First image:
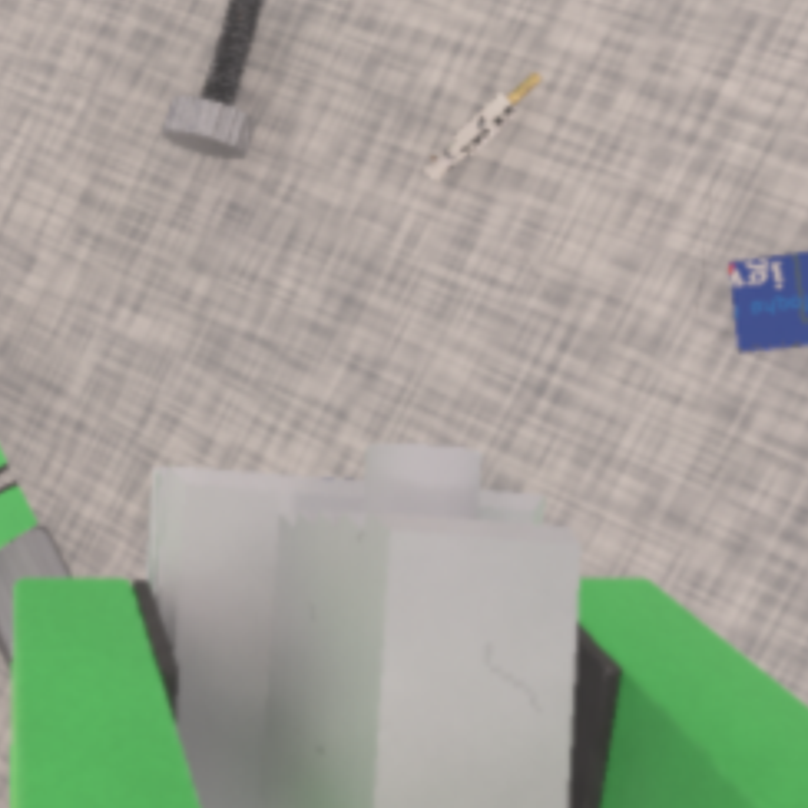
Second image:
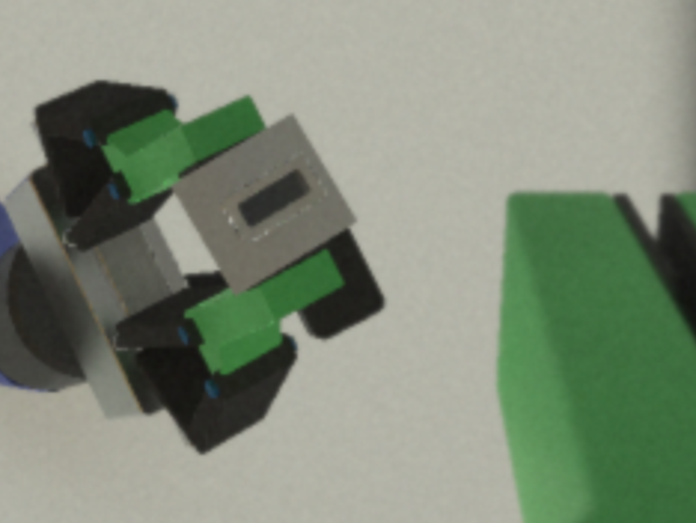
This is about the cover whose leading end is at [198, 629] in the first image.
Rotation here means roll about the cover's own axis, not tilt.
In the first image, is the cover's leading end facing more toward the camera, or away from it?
away
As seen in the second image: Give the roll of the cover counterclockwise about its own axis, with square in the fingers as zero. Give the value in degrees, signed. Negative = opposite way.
4
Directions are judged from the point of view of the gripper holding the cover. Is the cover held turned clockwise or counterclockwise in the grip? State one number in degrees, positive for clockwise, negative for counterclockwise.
4
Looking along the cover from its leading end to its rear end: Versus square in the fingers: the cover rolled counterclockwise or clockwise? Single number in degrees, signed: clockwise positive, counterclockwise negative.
-4
